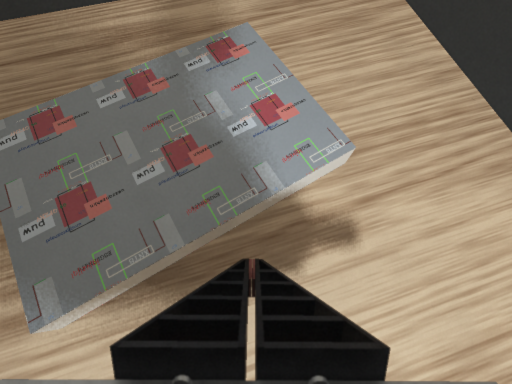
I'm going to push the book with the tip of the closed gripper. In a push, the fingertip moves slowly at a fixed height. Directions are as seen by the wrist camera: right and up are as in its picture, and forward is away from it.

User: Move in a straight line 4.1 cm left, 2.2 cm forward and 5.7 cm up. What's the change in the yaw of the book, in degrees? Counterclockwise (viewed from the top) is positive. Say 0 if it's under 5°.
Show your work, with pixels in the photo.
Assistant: The push goes from (252, 267) to (185, 164).
In the photo, it goes mostly up.
The center of mass is at (171, 147). Projected to the push's height, it's at (169, 143).
The push's line passes through the center of mass.
Pushing up, through the center of mass, slides it with almost no turn.
Answer: 0
